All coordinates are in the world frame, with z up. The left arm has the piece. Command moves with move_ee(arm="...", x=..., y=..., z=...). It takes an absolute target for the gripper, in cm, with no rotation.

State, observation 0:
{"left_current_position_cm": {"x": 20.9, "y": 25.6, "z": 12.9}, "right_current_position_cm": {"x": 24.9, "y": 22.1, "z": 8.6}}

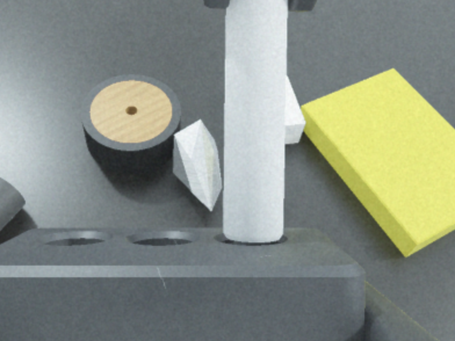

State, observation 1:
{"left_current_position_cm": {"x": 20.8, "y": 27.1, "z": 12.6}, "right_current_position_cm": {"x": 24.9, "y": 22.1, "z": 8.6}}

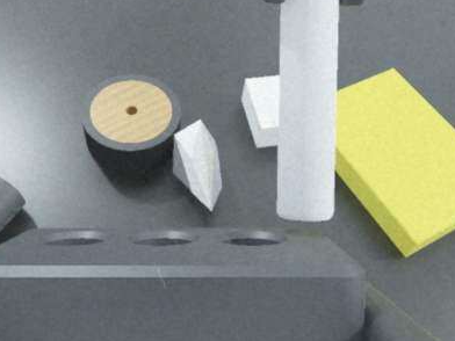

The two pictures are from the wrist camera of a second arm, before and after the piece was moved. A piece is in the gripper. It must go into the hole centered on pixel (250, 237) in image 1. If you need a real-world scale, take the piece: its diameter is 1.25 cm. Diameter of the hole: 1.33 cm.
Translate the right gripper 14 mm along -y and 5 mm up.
move_ee(arm="right", x=24.9, y=20.7, z=9.1)
